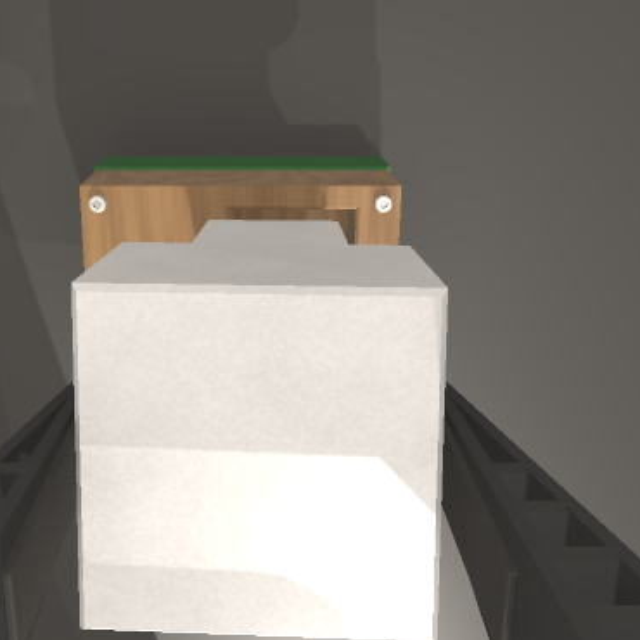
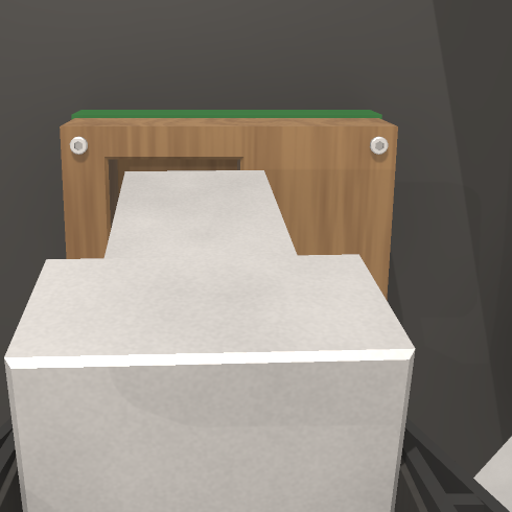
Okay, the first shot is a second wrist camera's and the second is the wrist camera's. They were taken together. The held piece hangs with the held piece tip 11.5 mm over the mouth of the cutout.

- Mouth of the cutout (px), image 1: [292, 269]
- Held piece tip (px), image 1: [272, 283]
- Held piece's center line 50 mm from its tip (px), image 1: [267, 342]
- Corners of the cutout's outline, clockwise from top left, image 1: [229, 209], [356, 209], [352, 327], [230, 327]
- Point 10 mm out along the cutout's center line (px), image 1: [293, 281]
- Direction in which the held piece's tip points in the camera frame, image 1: [0.04, -0.09, 0.99]
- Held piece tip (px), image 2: [195, 234]
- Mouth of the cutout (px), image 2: [174, 224]
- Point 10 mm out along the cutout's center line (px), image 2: [173, 233]
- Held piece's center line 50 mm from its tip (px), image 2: [200, 326]
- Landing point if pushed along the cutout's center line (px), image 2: [195, 224]
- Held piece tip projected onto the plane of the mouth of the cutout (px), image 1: [271, 269]
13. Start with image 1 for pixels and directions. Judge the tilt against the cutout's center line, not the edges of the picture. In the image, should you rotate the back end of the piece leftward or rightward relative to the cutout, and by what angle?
Rightward, 1.8°
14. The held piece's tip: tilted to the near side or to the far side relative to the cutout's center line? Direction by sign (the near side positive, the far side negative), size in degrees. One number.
-7.5
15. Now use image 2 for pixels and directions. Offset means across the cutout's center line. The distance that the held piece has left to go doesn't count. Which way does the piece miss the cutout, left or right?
right
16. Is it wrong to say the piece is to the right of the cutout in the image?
No
